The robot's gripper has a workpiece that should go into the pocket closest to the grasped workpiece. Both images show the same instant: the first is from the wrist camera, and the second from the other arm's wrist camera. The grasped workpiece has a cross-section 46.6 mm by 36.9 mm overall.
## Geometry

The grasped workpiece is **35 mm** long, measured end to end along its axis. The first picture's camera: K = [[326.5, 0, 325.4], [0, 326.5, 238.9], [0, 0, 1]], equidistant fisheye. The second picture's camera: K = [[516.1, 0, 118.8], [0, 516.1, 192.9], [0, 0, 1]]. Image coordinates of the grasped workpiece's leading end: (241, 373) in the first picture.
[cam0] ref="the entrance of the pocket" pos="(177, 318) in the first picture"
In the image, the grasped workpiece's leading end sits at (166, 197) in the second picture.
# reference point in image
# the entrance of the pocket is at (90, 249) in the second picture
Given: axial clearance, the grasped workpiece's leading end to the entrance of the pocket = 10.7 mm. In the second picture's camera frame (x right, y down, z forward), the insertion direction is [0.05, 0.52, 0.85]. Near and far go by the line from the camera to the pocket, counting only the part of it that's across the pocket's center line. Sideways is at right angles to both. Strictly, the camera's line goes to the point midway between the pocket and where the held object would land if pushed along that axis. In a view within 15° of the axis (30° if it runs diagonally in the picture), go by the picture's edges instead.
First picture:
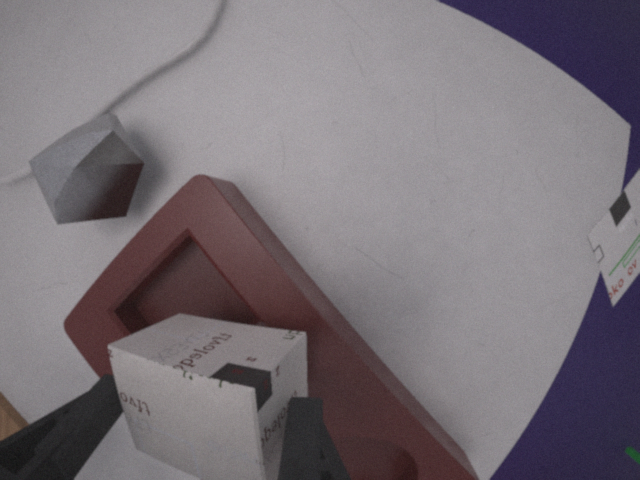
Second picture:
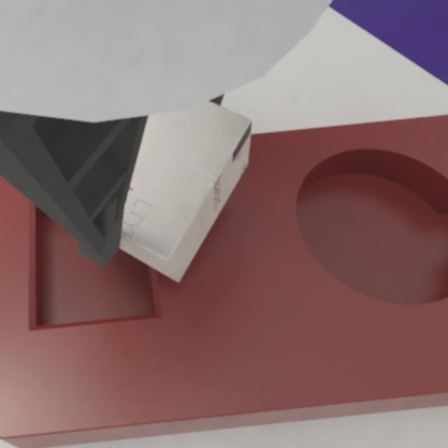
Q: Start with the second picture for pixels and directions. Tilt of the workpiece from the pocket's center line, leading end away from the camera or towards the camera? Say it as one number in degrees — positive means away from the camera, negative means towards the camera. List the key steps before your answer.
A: If it were straight, the workpiece would be seen about 31° from end-on
It's seen about 19° from end-on
Its rear end leans 31 - 19 = 12° towards the camera, so its leading end points away from the camera
So: 12
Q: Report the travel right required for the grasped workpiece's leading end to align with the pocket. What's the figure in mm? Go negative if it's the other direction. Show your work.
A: Leading end at (166, 197), pocket at (90, 249)
Gap along the axis ≈ 10.7 mm
Pushed straight in, it lands at (165, 212)
Its miss has a component of 77.1 px right
Scale that way ≈ 2.81 px/mm
Offset = 77.1 / 2.81 = 27.4 mm
So: -27.4
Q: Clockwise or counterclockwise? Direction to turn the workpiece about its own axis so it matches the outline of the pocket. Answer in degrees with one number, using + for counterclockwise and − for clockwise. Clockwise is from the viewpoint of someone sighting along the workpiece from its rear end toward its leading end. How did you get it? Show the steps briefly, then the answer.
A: Across its leading end, its midline runs from (132, 253) to (199, 144)
Matched to the pocket, that would run from (176, 261) to (157, 138)
So it's rolled about 39° clockwise
So: 39
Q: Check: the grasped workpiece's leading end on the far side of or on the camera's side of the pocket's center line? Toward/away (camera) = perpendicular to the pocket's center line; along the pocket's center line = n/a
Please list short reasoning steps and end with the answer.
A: The second picture: leading end at (166, 197), pocket at (90, 249)
The first picture: leading end at (241, 373), pocket at (177, 318)
Let g be the gap along the axis, d the offset away from the second picture's camera, and s the offset to the right in the second picture
s ≈ 27.5 mm
In the second picture it looks 11.9 mm out along the axis: 0.44 g + 0.89 d - 0.15 s = 11.9
In the first picture it looks -5.3 mm out along the axis: 0.54 g - 0.84 d - 0.01 s = -5.3
Solving: g = 10.6 mm, d = 12.8 mm
So: far side
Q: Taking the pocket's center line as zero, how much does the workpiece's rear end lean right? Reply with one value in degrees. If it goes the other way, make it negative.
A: -9
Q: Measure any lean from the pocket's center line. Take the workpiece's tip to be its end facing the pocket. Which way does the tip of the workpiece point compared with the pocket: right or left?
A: Right
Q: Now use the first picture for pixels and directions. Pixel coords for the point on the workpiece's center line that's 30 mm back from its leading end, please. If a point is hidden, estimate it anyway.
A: (189, 420)
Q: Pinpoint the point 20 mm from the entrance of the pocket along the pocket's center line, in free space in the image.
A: (151, 338)
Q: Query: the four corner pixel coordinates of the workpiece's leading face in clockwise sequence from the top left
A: (182, 315), (304, 333), (307, 428), (195, 400)
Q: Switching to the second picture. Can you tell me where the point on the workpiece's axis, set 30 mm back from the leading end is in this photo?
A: (155, 164)
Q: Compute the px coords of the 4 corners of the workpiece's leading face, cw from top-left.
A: (156, 123), (244, 165), (177, 279), (89, 228)
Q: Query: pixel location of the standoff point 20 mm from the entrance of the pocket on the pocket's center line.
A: (84, 222)
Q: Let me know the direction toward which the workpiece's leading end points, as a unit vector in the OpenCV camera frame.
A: [0.19, 0.32, 0.93]
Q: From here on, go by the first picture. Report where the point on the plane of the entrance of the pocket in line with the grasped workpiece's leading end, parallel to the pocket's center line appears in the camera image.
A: (248, 359)
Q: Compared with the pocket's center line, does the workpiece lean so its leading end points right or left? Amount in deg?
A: right, 12°
